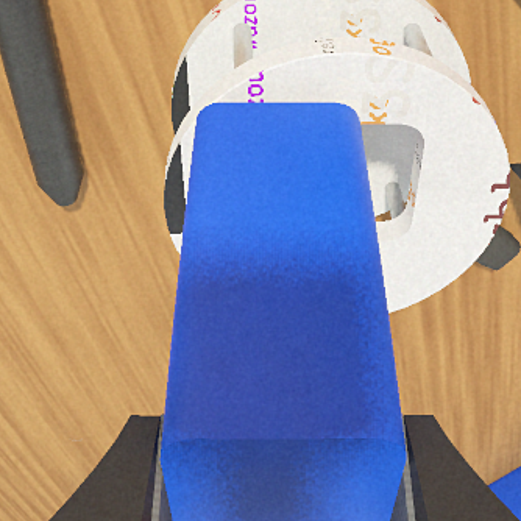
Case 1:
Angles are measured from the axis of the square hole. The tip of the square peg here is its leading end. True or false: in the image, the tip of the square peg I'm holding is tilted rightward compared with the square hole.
True
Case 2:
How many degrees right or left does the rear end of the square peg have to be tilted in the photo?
2° right.
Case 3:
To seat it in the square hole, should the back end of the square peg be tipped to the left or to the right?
right
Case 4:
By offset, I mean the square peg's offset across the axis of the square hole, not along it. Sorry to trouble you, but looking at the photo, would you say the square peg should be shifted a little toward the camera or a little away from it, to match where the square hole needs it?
away
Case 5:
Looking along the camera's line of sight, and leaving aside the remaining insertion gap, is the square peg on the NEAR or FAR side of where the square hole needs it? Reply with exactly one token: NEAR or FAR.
NEAR
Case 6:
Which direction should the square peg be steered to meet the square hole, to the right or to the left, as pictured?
It should be steered to the right.
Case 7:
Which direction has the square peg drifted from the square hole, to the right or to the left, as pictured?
It has drifted to the left.
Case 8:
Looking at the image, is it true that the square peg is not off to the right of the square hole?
Yes
